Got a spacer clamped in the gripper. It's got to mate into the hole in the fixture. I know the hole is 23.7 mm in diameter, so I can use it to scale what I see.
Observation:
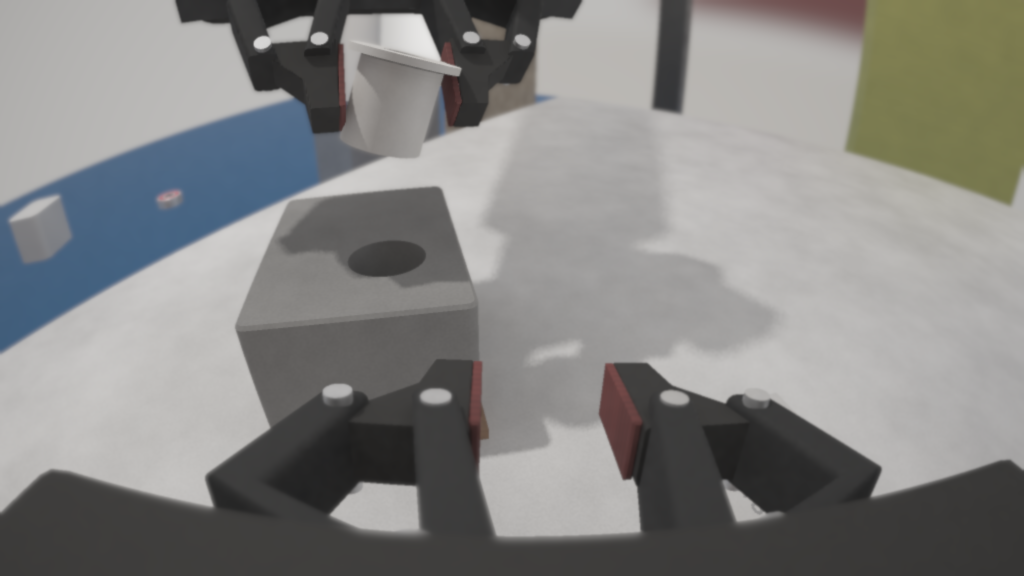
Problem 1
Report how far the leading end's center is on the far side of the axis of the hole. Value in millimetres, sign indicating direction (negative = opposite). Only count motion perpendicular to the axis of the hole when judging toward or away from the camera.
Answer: -1
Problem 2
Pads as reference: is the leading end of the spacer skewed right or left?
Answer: Left
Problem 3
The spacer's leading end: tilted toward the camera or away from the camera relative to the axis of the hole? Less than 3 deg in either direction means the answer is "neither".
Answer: neither
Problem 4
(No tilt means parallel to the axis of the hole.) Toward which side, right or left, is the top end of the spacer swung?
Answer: right
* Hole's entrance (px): (386, 257)
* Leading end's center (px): (380, 145)
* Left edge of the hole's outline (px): (347, 262)
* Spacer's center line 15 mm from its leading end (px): (394, 91)
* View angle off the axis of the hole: 63.3 deg
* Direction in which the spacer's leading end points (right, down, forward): [-0.31, 0.86, 0.40]
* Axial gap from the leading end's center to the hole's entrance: 34 mm
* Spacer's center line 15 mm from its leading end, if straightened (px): (376, 90)
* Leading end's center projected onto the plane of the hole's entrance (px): (390, 258)
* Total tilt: 18.0 deg
